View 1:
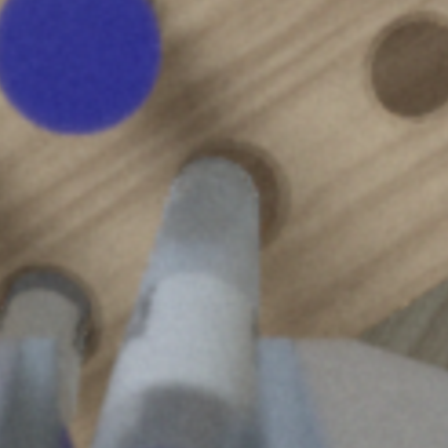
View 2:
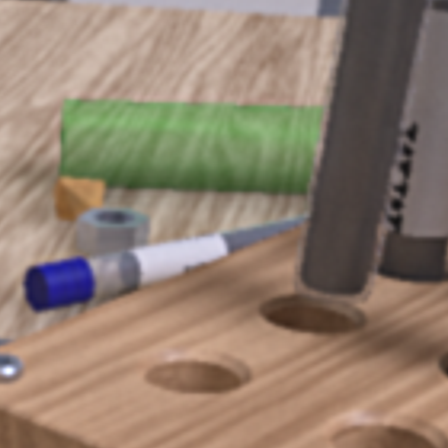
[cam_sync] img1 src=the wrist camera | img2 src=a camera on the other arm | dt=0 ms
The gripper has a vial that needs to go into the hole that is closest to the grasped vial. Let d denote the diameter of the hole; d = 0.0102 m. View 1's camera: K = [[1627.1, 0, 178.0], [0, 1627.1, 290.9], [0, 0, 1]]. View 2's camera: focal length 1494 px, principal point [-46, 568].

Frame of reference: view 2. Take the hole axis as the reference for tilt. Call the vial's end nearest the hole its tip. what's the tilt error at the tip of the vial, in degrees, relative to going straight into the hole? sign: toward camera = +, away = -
+3°
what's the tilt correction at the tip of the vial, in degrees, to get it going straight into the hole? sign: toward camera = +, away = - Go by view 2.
-3°
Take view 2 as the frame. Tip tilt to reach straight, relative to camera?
3° away from the camera.
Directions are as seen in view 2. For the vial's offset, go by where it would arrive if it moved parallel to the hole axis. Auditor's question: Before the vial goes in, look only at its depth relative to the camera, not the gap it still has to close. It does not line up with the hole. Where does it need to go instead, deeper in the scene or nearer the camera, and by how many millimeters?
Nearer the camera, 0.6 mm
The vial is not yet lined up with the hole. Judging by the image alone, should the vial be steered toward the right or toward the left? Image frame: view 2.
Toward the left
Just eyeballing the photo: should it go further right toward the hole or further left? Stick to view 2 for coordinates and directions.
It should go further left.
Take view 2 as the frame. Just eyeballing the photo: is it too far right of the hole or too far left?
It's too far right.
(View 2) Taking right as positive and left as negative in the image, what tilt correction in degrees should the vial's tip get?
3°
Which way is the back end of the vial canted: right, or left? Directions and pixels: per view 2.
It's canted right.
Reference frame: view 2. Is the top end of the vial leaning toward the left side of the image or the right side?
Right side
